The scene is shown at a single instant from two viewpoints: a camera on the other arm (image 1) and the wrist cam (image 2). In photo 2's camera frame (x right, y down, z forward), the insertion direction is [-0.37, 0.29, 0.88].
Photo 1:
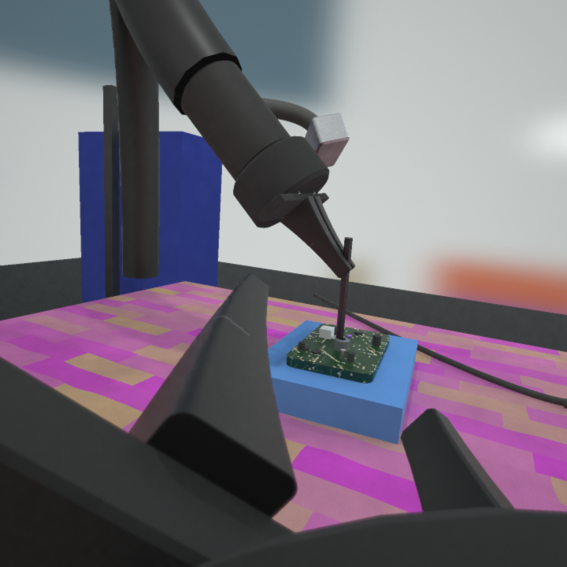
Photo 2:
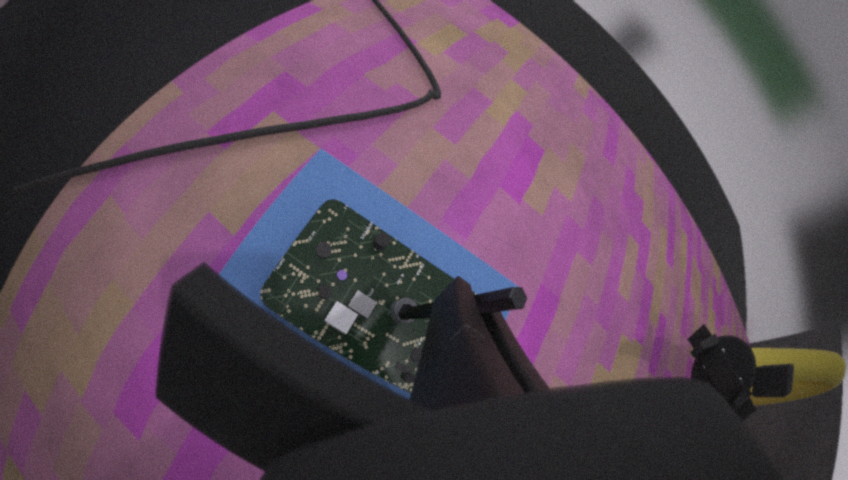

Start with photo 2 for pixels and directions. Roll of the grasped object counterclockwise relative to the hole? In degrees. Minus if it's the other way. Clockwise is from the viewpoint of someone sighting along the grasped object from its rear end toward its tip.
-1
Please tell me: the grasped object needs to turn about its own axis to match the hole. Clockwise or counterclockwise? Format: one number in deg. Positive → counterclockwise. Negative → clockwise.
1
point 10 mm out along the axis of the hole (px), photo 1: (343, 326)
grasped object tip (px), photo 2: (403, 313)
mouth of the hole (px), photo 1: (342, 338)
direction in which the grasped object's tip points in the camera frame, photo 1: [-0.05, 0.97, 0.24]
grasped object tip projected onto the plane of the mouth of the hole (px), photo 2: (403, 314)
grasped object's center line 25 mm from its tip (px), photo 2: (426, 311)
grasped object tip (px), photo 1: (339, 337)
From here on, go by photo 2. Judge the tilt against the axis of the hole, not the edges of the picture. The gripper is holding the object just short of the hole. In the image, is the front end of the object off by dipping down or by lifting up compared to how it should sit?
up
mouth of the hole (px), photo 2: (406, 310)
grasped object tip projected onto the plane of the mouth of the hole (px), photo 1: (339, 338)
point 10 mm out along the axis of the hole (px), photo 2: (414, 308)
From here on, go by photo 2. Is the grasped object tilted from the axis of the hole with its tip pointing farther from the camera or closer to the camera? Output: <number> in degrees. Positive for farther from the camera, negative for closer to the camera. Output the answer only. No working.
-2
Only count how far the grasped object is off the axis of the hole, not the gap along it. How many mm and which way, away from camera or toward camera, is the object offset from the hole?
2.0 mm toward the camera.
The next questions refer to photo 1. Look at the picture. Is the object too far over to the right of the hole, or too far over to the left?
left
